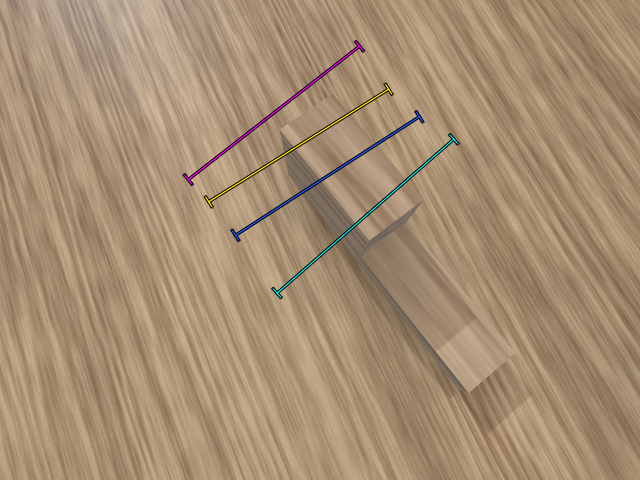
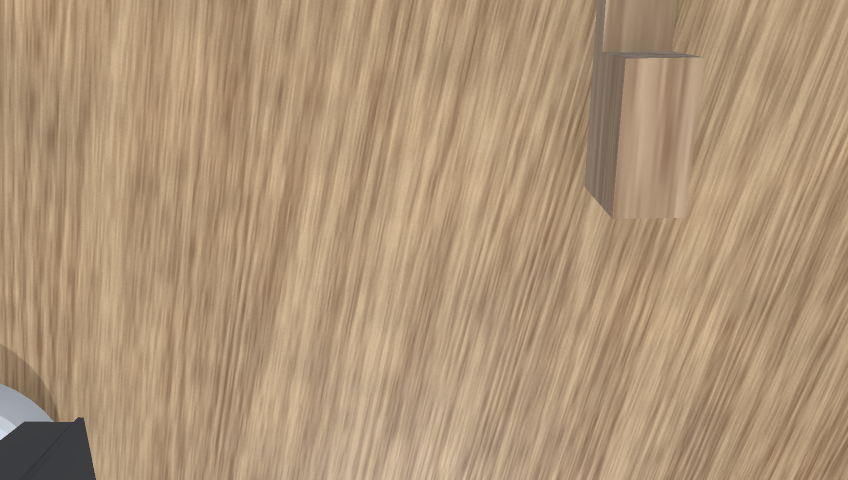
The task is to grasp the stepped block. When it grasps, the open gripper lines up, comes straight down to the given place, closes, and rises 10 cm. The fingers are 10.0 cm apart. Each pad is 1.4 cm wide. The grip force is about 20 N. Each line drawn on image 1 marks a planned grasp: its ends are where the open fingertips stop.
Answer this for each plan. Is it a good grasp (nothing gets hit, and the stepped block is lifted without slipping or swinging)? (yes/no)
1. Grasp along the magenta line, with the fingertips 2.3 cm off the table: no
